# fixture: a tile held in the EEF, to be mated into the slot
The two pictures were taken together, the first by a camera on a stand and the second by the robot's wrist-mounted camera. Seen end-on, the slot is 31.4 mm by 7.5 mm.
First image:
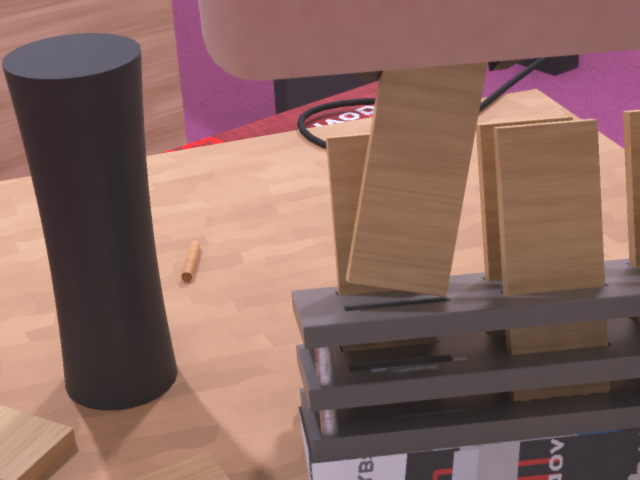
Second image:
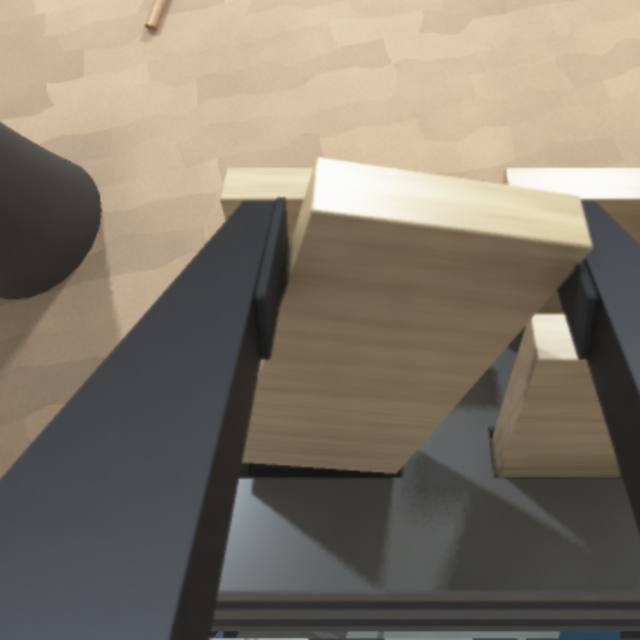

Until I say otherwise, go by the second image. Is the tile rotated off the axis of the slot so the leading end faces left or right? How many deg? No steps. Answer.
Left, 13 deg
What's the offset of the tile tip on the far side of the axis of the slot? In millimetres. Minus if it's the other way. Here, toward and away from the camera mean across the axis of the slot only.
-1
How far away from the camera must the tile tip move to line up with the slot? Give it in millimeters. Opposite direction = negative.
1
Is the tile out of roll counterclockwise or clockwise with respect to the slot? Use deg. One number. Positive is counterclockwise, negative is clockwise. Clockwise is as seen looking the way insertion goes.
0
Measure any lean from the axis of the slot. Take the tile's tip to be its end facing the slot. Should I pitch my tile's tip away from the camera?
No.
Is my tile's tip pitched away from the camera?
Yes.
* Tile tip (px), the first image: [395, 288]
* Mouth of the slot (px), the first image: [396, 303]
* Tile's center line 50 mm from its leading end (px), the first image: [423, 124]
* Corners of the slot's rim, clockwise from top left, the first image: [343, 306], [445, 296], [449, 301], [346, 311]
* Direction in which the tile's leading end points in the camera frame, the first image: [-0.16, 0.98, 0.13]
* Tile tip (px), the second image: [316, 447]
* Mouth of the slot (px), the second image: [318, 452]
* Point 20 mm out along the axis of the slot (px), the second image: [311, 414]
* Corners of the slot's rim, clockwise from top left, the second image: [239, 429], [400, 429], [401, 476], [232, 476]
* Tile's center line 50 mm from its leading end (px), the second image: [379, 335]
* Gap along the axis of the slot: 5 mm
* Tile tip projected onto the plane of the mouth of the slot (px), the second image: [318, 455]
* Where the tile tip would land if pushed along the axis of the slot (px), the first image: [396, 303]
